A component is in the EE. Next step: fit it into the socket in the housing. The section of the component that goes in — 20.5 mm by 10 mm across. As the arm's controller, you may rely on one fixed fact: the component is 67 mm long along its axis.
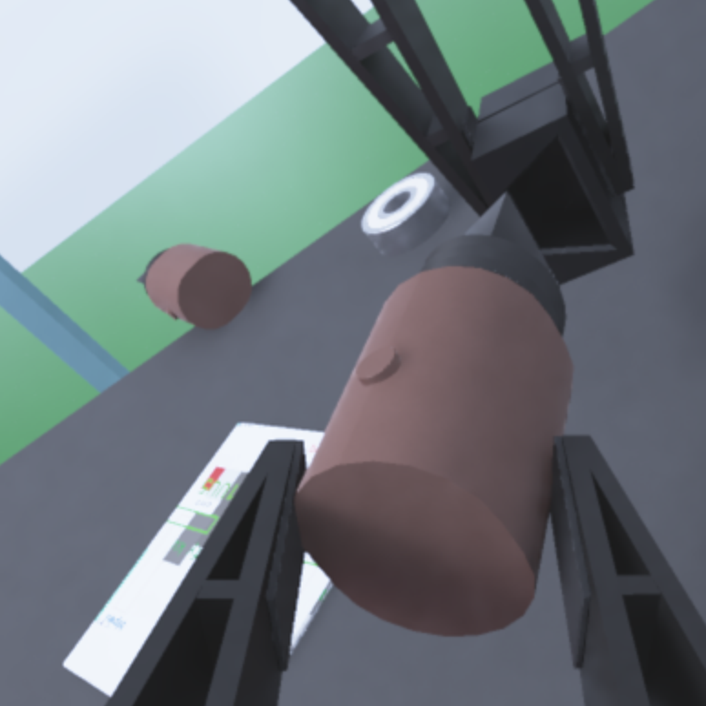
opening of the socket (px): (554, 208)
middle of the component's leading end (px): (509, 249)
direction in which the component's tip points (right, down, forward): [0.24, -0.64, 0.73]
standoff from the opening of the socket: 18.2 mm
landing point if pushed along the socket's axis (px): (512, 201)
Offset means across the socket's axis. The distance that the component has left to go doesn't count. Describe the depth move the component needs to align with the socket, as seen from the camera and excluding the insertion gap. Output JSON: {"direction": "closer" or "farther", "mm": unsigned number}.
{"direction": "farther", "mm": 1.6}
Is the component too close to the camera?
Yes.
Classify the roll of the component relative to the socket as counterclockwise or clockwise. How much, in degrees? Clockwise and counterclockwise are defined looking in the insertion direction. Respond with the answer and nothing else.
1° counterclockwise
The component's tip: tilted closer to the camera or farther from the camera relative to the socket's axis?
closer
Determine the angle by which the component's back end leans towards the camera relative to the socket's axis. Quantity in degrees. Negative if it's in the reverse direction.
-3
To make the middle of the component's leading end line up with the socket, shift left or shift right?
right
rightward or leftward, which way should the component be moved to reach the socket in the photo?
rightward
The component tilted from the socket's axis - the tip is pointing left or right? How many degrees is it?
8° right
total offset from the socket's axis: 8.1 mm
